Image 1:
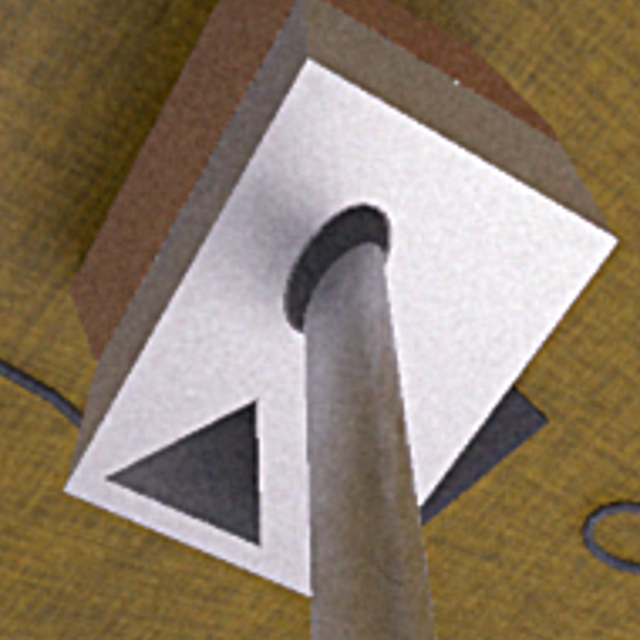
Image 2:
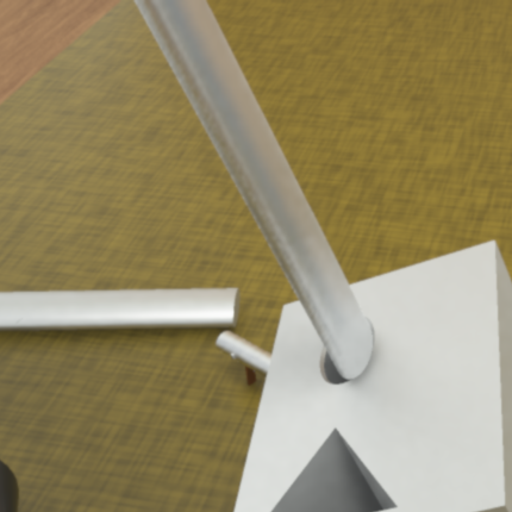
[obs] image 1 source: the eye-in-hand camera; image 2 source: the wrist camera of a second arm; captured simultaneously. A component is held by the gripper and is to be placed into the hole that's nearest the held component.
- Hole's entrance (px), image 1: (337, 271)
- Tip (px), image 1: (343, 296)
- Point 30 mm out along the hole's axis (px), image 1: (345, 353)
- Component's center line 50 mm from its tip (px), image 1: (357, 474)
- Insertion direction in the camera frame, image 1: [-0.06, -0.53, 0.84]
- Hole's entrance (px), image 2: (347, 348)
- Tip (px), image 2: (354, 347)
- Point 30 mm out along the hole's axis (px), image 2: (294, 251)
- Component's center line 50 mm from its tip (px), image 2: (265, 179)
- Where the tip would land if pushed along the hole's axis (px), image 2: (356, 352)
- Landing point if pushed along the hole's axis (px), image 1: (342, 292)

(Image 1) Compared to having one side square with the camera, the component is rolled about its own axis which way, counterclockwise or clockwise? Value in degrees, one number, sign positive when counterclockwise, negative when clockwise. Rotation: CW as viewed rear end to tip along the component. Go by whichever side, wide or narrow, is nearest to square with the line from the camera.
-33

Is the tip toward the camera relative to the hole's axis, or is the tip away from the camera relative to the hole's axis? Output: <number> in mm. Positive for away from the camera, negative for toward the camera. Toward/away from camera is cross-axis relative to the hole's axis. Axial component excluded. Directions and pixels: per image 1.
4.0

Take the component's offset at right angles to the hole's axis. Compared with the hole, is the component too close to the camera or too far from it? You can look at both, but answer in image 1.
Too far

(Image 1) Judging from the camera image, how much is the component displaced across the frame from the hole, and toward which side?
0.6 mm toward the right

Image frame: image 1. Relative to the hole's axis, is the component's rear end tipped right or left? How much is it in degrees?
Left, 1°

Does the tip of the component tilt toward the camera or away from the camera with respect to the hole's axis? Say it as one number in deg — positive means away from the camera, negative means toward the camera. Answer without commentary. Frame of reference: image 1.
-4

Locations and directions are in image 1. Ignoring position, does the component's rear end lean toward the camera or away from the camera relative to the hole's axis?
Away
